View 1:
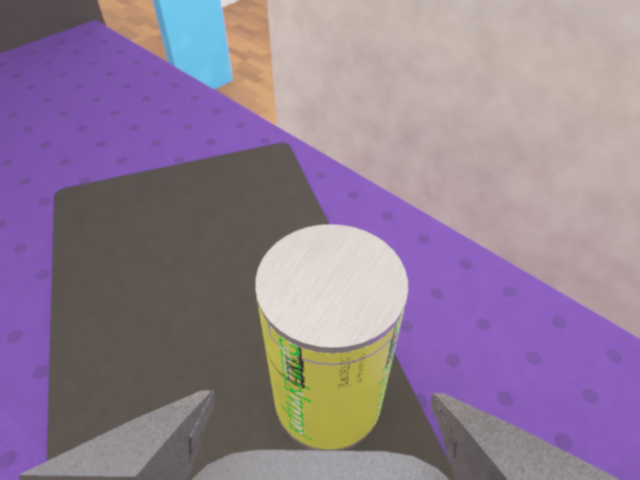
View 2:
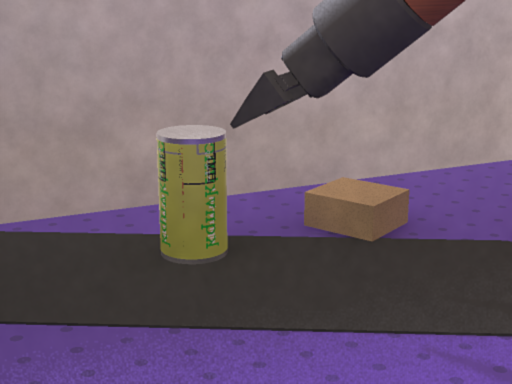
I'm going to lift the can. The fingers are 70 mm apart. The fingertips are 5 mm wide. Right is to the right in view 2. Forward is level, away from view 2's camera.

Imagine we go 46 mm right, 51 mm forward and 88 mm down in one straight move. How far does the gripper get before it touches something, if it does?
All the way
